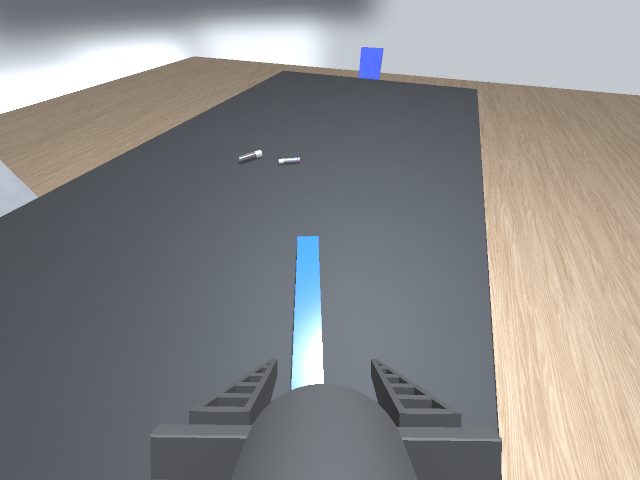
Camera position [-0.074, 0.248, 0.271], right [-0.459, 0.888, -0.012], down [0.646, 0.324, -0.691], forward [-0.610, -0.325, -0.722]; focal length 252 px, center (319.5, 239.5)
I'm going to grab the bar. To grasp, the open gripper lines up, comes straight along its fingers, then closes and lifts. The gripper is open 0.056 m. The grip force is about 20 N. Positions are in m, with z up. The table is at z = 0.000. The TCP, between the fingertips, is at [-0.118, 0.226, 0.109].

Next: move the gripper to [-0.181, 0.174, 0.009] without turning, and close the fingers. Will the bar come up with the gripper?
Yes

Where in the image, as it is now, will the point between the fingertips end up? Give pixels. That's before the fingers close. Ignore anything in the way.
[307, 319]

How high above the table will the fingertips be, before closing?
0.009 m
